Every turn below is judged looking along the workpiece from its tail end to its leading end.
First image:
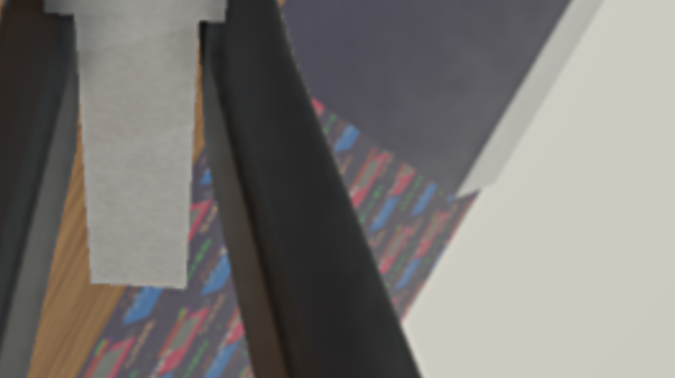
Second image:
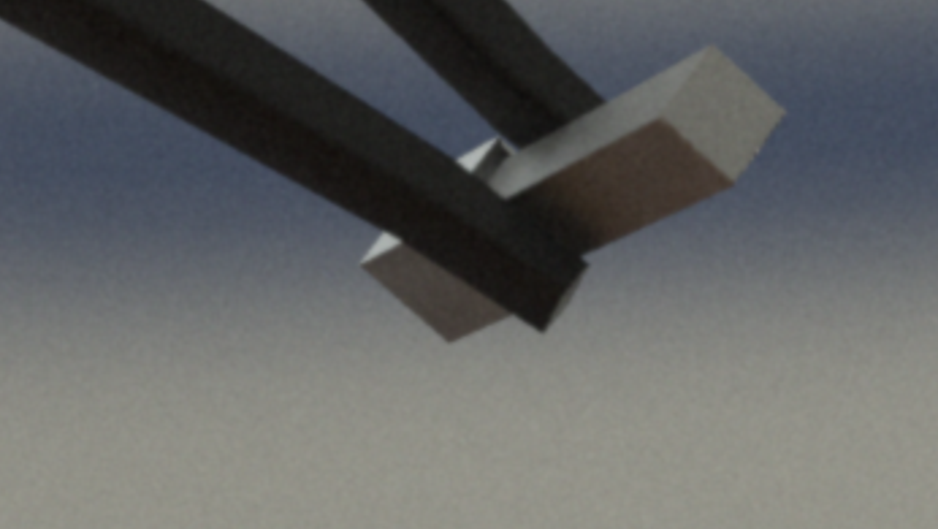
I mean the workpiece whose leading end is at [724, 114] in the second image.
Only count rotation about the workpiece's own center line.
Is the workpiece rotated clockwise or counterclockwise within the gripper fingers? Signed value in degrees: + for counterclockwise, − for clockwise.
-4
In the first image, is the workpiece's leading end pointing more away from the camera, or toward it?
Away
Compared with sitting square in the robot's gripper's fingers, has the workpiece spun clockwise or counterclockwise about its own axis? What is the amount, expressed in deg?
Clockwise, 4°
